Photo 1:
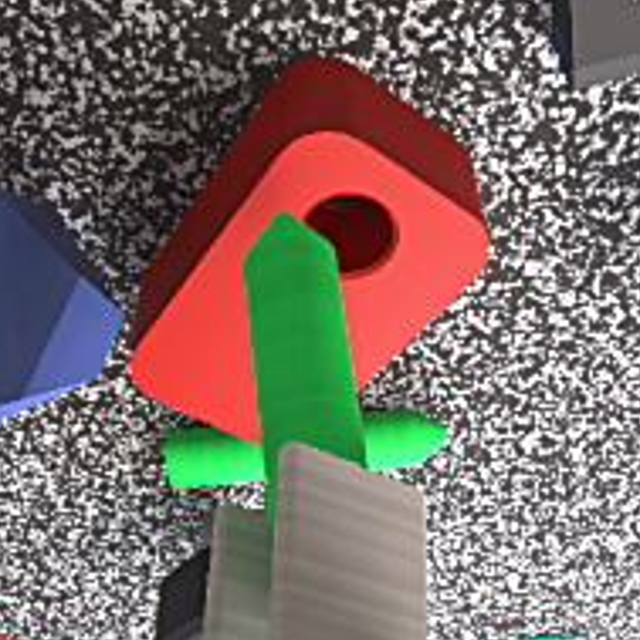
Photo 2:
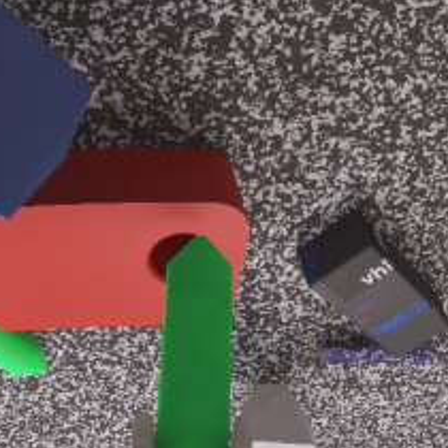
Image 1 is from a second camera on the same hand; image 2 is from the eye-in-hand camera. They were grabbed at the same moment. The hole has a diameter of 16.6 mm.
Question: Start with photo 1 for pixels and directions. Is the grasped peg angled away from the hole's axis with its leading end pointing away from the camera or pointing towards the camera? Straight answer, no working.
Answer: Towards
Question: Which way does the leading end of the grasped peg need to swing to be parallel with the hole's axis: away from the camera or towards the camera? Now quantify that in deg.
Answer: Away, 13°
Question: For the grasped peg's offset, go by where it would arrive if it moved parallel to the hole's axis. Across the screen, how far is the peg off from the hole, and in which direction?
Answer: 10.5 mm to the left
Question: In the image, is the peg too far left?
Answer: Yes
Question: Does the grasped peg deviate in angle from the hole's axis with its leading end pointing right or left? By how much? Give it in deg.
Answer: Left, 5°
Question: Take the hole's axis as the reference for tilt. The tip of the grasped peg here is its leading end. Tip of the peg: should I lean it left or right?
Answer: Right.
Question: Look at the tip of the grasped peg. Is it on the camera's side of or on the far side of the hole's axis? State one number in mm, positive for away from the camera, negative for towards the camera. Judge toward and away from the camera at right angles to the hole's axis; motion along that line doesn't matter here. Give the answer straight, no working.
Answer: -11.0
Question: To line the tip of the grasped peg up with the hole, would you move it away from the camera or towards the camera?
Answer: Away
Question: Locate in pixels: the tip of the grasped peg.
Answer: [283, 220]
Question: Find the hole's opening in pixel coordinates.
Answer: [347, 238]
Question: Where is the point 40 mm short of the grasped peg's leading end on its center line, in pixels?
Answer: [311, 434]
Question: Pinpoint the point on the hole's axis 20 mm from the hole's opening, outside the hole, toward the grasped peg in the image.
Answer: [352, 312]
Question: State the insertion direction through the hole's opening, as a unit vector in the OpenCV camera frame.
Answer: [-0.03, -0.81, 0.59]
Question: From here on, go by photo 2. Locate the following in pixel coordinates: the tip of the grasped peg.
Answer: [201, 240]
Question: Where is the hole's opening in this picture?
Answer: [182, 259]
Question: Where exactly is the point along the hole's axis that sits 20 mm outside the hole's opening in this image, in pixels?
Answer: [190, 315]
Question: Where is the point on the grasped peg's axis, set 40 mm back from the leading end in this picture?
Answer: [194, 395]
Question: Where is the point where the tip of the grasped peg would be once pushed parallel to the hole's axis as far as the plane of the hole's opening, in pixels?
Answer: [196, 214]
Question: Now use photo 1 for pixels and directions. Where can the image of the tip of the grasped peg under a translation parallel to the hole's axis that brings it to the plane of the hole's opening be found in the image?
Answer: [283, 185]
